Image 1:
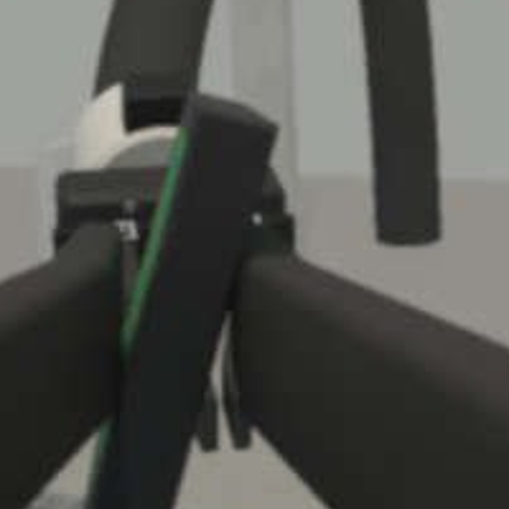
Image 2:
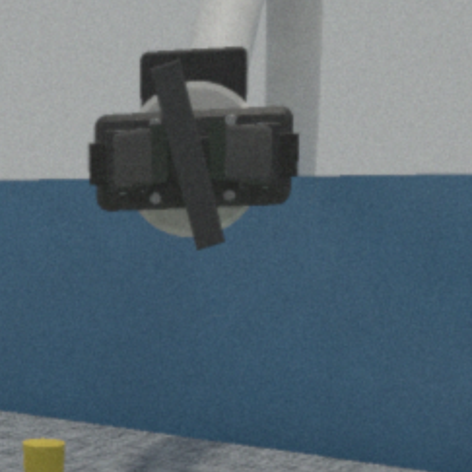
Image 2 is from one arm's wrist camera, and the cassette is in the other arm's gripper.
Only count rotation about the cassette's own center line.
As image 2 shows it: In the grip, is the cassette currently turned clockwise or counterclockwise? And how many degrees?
Counterclockwise, 15 deg

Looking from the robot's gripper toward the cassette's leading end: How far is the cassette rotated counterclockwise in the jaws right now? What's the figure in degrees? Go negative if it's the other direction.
-15
